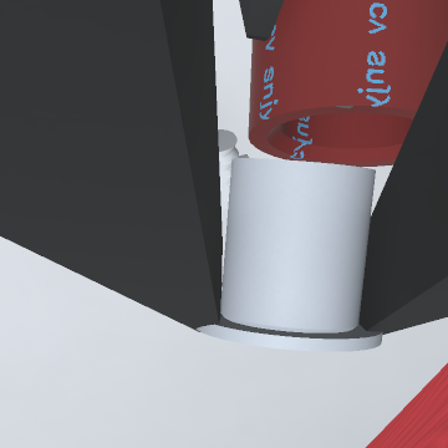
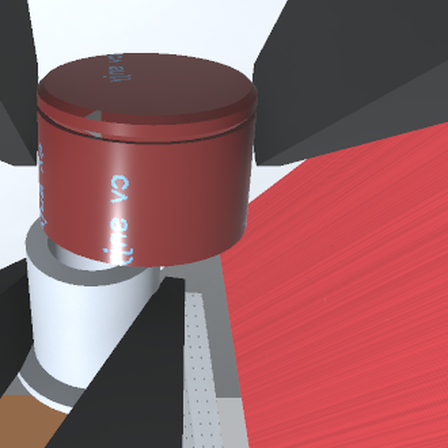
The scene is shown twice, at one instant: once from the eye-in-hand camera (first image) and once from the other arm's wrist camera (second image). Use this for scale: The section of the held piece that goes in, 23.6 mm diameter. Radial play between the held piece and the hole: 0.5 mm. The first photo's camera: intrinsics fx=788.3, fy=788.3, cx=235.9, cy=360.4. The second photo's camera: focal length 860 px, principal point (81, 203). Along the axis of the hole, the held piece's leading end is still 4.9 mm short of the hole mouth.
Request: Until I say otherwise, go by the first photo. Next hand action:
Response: Tilt the held piece's tail end 3 degrees to the right and 12 degrees toward the viewer, pivoting on its leading end. Move the held piece 8.0 mm to the right and 2.7 mm away from the viewer. Then guide it straight in.
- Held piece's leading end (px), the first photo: (303, 165)
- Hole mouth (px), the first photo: (353, 140)
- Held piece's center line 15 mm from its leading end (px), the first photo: (294, 256)
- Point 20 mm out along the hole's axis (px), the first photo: (348, 260)
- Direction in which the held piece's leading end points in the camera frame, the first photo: [0.08, -0.98, -0.20]
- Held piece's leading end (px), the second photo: (93, 240)
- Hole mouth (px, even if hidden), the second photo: (142, 216)
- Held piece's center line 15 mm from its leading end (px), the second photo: (94, 302)
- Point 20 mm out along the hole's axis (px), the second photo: (139, 315)
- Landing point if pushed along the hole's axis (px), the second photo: (93, 214)
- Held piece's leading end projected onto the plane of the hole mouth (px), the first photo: (304, 135)
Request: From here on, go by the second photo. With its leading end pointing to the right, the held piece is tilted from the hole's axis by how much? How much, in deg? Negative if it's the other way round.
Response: -1
